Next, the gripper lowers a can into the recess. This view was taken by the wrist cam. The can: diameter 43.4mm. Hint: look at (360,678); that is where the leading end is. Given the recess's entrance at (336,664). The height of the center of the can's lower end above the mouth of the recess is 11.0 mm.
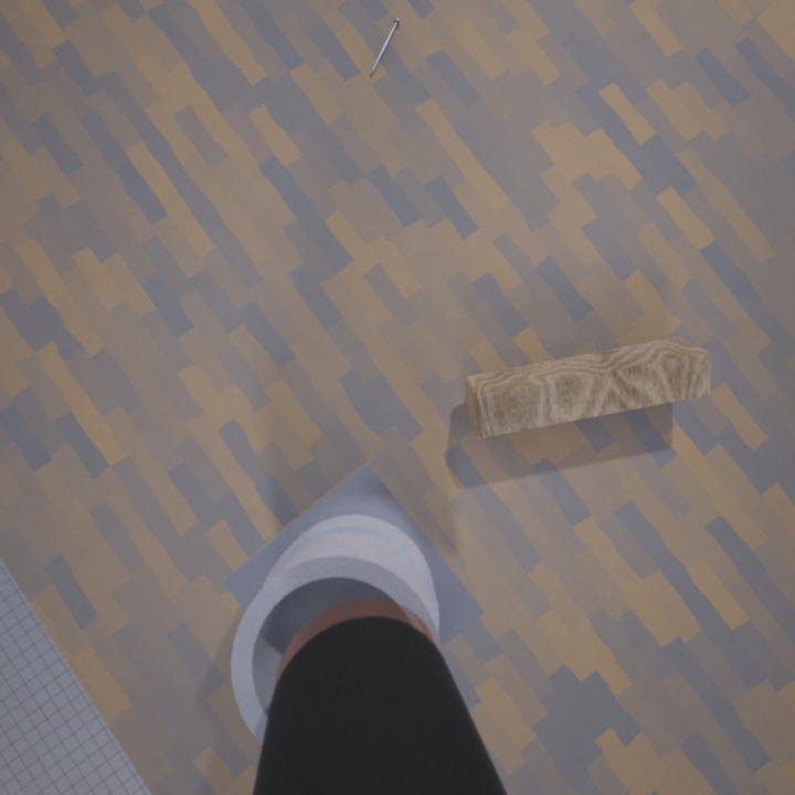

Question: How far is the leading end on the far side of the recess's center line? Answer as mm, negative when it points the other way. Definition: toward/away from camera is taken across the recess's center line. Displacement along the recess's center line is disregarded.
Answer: -4.2
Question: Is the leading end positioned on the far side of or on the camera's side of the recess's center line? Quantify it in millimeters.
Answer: 4.2 mm to the camera's side
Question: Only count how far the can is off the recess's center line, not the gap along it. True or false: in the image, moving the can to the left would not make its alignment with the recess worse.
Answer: True
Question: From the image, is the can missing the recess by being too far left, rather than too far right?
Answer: No
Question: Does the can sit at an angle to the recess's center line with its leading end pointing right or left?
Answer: Left
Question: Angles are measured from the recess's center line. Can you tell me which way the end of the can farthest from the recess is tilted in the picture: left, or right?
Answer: Right
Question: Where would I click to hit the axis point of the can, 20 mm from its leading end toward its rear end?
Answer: (368,740)
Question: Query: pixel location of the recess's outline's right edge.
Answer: (419,681)
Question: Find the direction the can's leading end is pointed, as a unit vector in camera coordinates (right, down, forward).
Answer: [-0.17, 0.03, 0.98]
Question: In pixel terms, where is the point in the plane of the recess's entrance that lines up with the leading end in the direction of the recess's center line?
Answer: (364,654)
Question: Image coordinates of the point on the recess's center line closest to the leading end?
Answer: (330,689)
